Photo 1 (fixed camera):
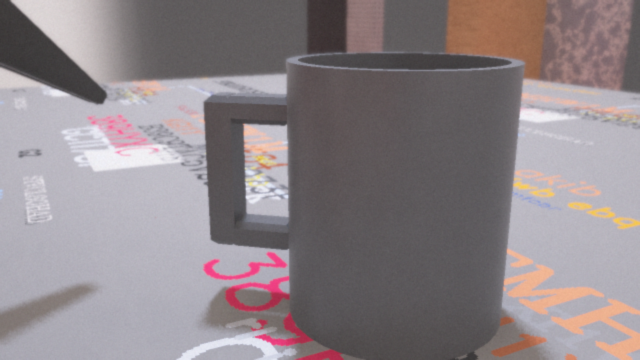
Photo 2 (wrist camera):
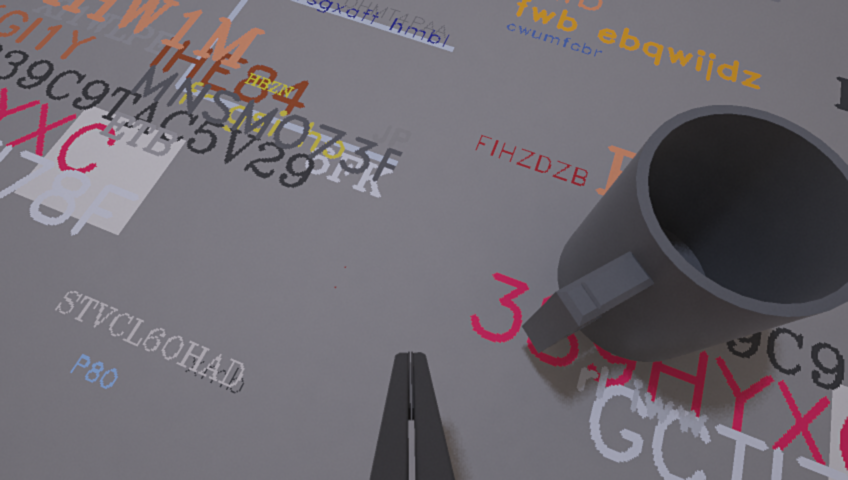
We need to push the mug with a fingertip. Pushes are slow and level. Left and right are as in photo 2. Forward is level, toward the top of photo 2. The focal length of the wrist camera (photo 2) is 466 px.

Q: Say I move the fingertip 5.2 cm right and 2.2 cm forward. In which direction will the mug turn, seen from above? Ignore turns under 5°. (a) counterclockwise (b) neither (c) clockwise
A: b
